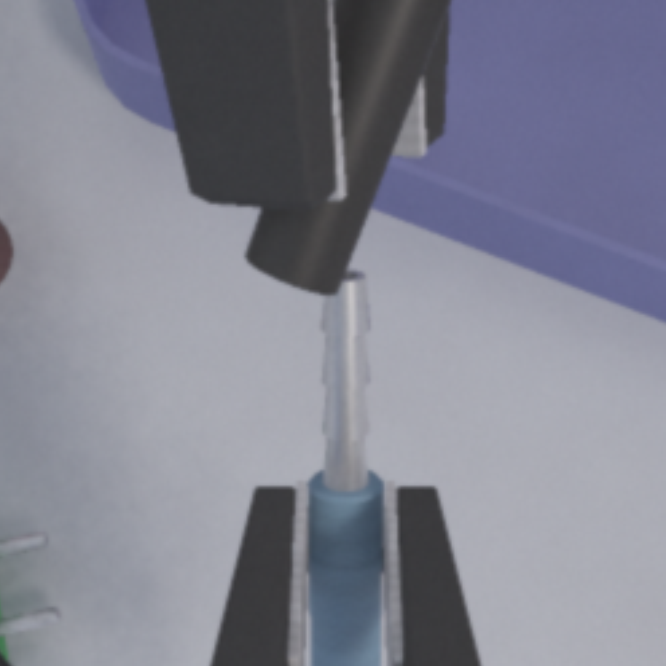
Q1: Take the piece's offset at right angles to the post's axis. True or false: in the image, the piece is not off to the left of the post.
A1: False
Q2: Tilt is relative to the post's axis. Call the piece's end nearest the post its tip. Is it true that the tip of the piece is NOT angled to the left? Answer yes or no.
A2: no
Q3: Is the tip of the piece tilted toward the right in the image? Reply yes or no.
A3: no
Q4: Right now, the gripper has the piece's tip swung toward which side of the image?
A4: Left
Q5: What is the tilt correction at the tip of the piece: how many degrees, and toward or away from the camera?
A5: 7° away from the camera
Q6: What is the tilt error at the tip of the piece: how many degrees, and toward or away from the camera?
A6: 7° toward the camera
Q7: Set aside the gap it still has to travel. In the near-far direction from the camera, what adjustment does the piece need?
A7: Move it farther from the camera.
